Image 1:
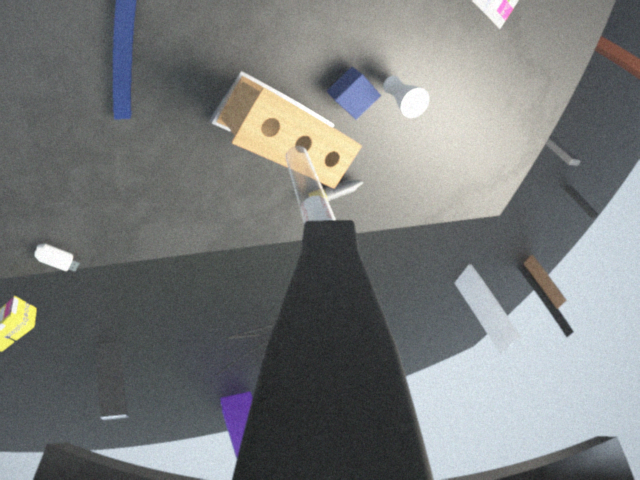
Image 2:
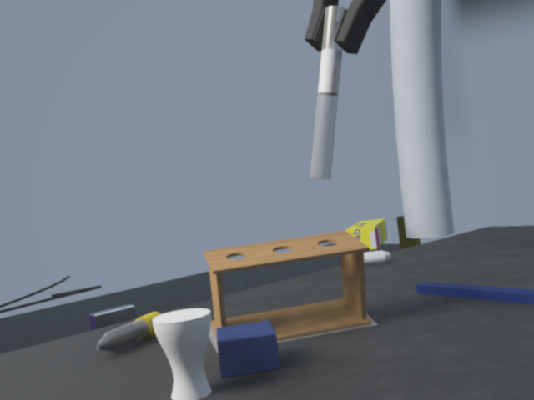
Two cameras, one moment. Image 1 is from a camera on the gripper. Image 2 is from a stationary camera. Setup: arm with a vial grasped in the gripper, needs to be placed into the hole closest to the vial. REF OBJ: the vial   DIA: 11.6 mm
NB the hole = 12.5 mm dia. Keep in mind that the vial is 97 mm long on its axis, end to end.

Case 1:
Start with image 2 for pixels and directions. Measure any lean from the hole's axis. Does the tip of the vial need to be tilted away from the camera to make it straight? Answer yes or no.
yes
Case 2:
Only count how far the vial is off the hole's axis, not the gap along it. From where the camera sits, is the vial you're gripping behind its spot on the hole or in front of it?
Behind
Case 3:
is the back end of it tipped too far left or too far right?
right
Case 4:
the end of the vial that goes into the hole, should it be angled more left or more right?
right
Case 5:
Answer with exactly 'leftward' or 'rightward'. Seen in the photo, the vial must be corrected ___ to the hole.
rightward
